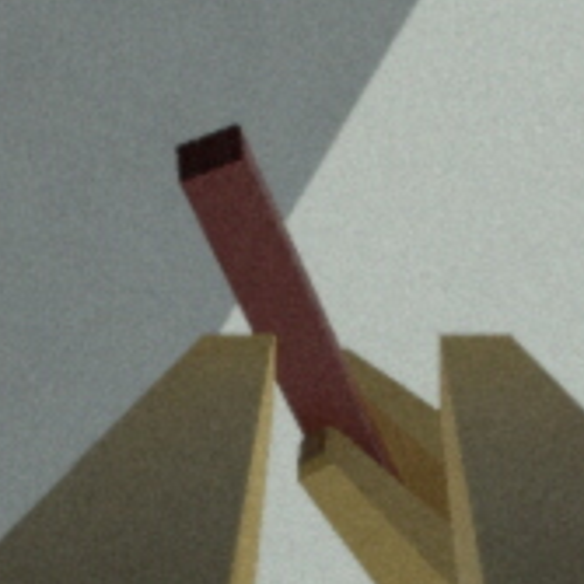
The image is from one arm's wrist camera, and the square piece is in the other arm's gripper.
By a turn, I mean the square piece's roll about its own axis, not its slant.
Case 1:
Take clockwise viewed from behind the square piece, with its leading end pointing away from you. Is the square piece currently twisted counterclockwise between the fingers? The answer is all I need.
No
